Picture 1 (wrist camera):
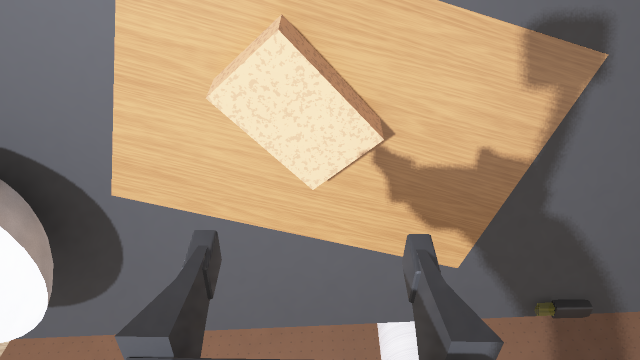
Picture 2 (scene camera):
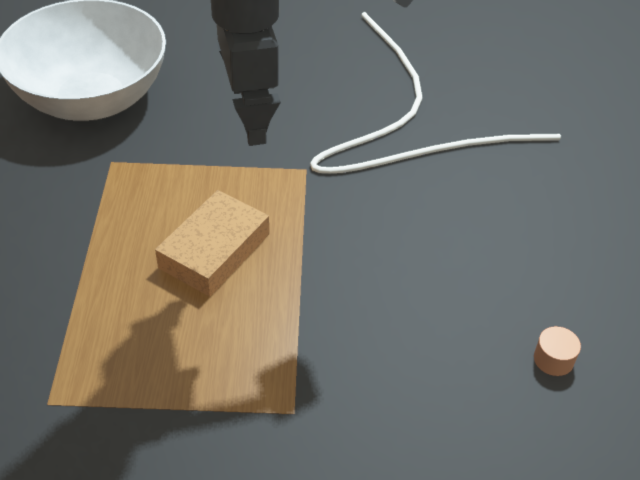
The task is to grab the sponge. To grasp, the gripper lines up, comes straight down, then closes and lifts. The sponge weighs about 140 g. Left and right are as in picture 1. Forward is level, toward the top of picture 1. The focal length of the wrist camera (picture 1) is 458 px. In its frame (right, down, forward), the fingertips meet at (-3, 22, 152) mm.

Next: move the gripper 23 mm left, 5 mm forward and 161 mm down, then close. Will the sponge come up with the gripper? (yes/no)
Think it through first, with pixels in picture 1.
Open fingertips: (227, 46) and (328, 49)
Their height above the table: 15 mm
Way in: clear.
The fingers overlap it by 13 mm from their tips.
They meet a corner or a slope.
That's too steep for friction to hold.
Answer: no

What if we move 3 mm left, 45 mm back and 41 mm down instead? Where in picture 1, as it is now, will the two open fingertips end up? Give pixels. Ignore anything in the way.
(241, 250) and (373, 252)

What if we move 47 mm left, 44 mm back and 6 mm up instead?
(108, 339) and (269, 341)

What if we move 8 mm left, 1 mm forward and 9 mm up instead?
(190, 264) and (384, 267)

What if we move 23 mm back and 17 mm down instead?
(235, 255) and (391, 258)
